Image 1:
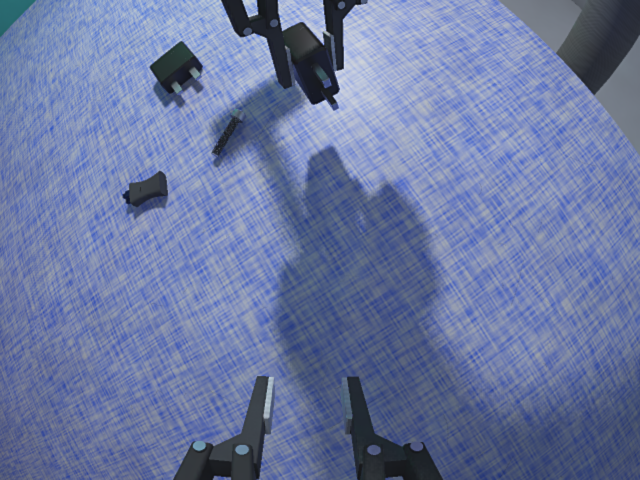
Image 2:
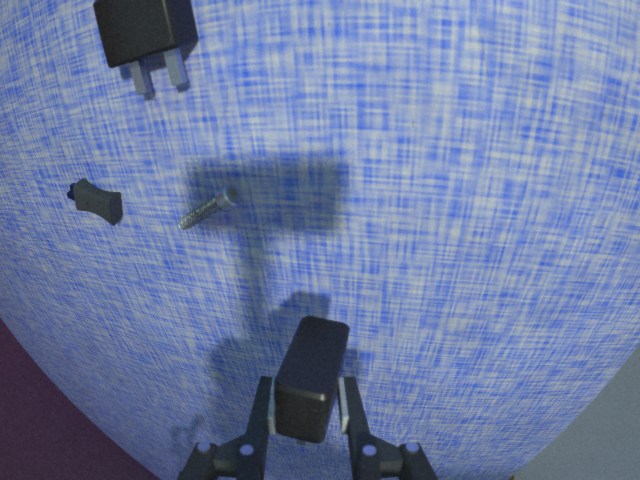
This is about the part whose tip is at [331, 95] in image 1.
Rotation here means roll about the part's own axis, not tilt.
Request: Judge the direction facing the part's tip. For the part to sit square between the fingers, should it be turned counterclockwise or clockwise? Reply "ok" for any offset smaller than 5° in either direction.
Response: Clockwise
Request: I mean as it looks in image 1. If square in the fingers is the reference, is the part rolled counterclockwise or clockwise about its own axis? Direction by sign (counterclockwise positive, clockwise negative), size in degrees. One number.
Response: 15
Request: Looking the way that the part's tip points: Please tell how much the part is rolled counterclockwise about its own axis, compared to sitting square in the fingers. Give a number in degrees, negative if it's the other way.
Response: -15
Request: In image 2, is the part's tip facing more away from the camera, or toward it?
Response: Away
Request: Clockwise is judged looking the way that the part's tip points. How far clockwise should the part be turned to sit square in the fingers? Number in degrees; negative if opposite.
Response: -15
